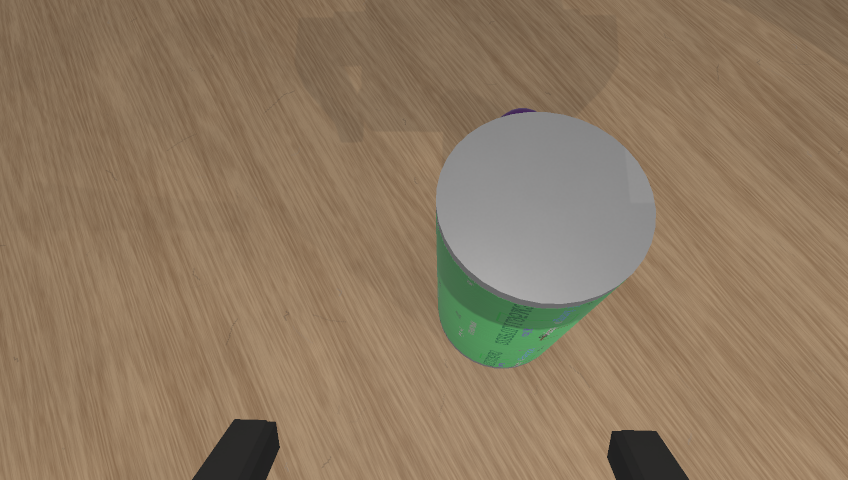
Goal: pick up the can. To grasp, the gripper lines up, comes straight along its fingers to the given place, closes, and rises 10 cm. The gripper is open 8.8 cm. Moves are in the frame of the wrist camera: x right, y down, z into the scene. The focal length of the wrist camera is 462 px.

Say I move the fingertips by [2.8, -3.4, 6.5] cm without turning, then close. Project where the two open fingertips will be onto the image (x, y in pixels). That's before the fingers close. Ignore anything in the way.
[396, 286] and [614, 289]

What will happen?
It's held firmly, and lifts cleanly.
